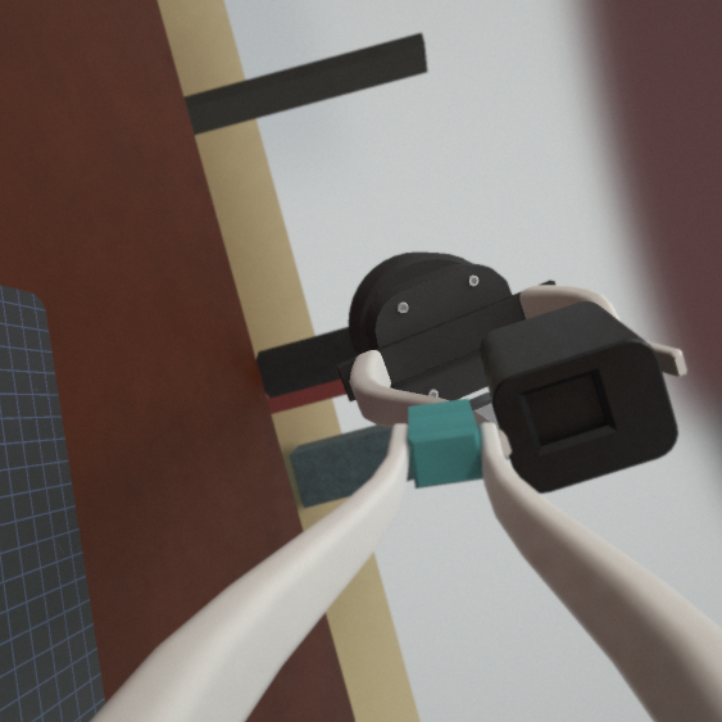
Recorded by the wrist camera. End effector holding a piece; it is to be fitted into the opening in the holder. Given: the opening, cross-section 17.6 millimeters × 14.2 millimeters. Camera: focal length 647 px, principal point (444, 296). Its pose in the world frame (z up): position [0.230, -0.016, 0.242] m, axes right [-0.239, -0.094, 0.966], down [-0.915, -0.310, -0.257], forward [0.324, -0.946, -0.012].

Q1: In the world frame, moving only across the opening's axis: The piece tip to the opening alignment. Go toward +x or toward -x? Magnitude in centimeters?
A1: -x, 0.76 cm
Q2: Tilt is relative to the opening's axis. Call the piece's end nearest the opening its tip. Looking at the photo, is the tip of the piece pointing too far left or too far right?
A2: It's pointing too far left.
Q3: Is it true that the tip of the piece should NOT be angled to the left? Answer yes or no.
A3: yes
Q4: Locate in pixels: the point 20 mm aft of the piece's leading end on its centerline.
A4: (445, 453)
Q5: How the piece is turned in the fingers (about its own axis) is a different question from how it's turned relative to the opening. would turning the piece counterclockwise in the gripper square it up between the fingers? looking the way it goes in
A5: no
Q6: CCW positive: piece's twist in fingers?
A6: +7°
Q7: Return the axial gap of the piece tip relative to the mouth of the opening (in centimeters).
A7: 0.74 cm
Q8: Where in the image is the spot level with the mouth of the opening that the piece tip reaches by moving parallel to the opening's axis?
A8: (441, 412)
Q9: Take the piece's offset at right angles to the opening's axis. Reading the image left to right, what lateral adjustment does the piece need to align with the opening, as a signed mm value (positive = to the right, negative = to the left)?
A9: +30.3 mm
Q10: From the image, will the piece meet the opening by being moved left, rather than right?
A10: No
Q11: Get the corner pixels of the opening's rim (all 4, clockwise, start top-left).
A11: (525, 397), (594, 375), (609, 427), (542, 448)
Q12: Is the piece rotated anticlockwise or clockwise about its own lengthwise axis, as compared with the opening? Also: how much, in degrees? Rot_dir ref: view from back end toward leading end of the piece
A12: clockwise, 11 deg
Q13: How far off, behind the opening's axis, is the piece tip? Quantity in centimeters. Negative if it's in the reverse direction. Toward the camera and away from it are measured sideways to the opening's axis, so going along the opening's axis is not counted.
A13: -0.88
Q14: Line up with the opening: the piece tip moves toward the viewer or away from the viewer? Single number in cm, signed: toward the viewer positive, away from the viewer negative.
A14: -0.88
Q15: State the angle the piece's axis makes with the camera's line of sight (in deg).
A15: 18 deg
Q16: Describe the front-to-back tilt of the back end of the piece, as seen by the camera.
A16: Leaning toward the camera
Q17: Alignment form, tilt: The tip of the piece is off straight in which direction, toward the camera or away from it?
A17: The tip is off straight by 2° away from the camera.
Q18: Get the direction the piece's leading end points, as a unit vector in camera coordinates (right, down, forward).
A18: [-0.05, -0.12, 0.99]
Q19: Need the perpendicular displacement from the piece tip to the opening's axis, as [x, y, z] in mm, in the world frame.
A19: [-7.6, -3.3, 30.4]
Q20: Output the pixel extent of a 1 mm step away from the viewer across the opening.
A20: 3.8
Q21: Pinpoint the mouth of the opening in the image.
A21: (567, 412)
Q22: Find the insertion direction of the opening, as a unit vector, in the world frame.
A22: [0.48, -0.88, 0.03]
